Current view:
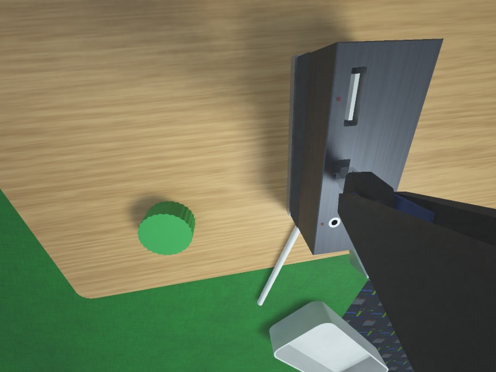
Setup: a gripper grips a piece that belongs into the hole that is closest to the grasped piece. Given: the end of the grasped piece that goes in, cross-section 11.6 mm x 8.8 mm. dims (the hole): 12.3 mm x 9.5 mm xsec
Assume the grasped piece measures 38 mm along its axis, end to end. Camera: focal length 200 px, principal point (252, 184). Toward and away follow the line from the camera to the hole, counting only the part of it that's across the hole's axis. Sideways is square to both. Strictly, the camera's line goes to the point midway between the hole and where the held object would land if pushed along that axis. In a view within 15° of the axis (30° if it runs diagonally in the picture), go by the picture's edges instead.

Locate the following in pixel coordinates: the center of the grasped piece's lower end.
(345, 176)
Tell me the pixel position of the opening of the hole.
(343, 169)
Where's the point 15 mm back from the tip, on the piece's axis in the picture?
(356, 187)
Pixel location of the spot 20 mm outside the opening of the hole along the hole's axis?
(364, 183)
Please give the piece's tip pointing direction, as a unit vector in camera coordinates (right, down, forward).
[0.03, -0.44, 0.90]
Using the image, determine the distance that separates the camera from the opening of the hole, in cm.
13.0 cm
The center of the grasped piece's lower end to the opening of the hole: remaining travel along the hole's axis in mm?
3.0 mm
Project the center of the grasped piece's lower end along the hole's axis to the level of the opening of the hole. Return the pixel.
(342, 174)
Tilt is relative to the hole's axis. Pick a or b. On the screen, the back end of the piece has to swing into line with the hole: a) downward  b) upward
b
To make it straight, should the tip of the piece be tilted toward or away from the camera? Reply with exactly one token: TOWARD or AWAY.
TOWARD
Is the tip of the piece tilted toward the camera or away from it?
away
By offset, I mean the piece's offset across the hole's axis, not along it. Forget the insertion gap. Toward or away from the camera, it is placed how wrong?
Too far away from the camera
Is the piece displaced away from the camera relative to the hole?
Yes
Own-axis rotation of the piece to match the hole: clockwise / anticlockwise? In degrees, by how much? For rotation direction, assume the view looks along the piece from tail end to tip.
0.0 degrees
